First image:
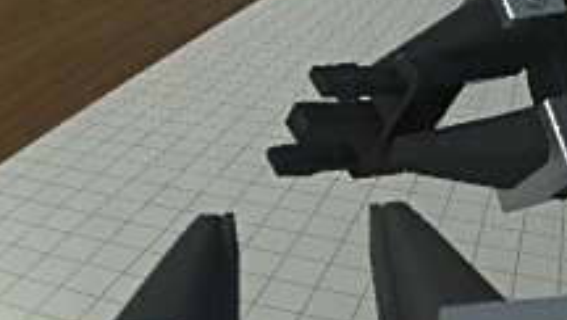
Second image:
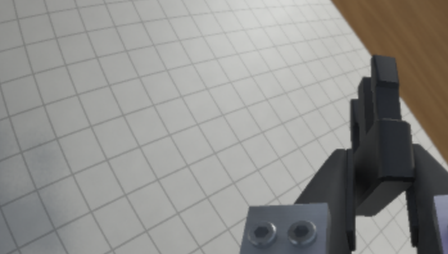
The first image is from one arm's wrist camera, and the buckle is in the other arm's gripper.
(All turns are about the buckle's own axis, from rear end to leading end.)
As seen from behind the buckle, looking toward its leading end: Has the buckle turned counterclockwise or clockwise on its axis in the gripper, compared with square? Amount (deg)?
19° clockwise
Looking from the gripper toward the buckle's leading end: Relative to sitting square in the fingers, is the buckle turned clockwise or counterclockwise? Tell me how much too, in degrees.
19° clockwise
